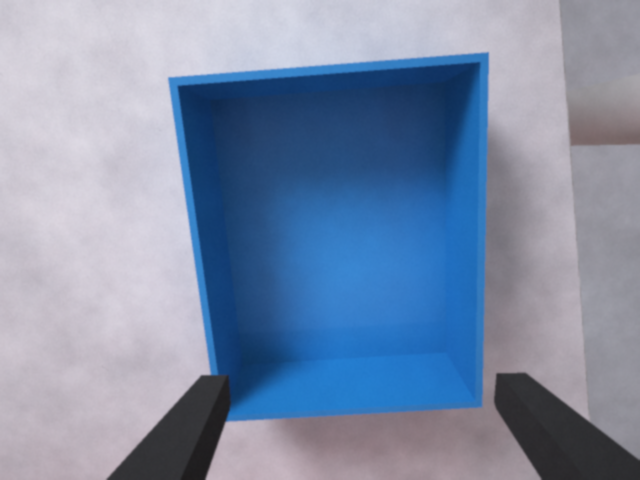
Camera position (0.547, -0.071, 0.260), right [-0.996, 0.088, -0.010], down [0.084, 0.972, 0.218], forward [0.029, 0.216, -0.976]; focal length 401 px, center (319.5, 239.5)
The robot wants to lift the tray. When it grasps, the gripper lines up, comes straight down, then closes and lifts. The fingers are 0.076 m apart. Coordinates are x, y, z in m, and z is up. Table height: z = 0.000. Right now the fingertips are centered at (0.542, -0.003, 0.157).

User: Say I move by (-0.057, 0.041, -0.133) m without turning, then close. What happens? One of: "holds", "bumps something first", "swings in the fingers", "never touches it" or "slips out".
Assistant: holds

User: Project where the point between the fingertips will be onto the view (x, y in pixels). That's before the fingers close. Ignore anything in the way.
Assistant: (437, 317)

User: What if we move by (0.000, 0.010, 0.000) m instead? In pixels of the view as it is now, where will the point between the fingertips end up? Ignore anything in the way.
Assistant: (364, 417)

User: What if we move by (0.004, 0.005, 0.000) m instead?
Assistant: (349, 403)

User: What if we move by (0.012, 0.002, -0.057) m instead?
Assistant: (321, 317)

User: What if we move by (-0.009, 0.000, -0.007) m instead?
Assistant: (390, 373)
